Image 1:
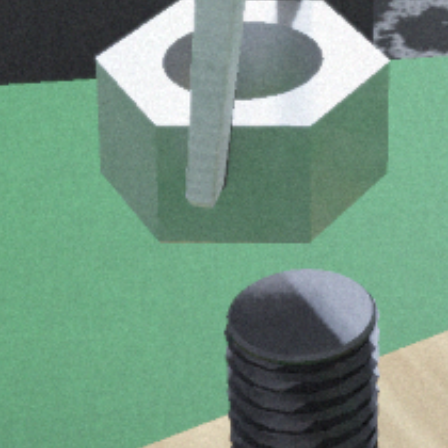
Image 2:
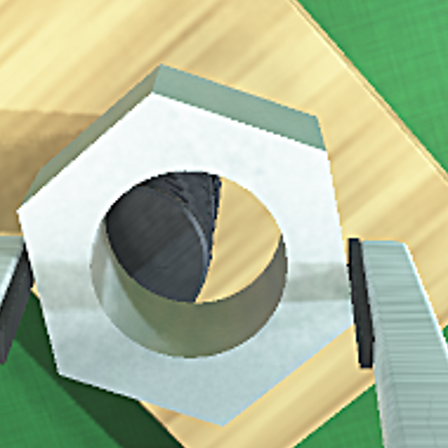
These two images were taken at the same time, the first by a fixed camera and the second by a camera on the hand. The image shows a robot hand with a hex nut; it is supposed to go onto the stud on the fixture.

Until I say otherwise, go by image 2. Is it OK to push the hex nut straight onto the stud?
Not yet. Move the hex nut 7.0 mm left and 13.5 mm away from the camera. Then slide it straight on.
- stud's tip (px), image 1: (301, 311)
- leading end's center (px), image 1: (244, 174)
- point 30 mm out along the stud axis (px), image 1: (298, 145)
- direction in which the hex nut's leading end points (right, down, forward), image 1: [-0.05, 0.93, 0.38]
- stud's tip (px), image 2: (133, 260)
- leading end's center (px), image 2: (193, 219)
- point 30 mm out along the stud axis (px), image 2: (111, 328)
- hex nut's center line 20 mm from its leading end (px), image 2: (188, 265)
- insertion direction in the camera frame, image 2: [0.01, -0.30, 0.95]
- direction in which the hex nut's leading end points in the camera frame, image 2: [-0.01, -0.31, 0.95]
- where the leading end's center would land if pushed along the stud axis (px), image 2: (199, 188)
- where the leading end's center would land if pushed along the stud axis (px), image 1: (247, 264)
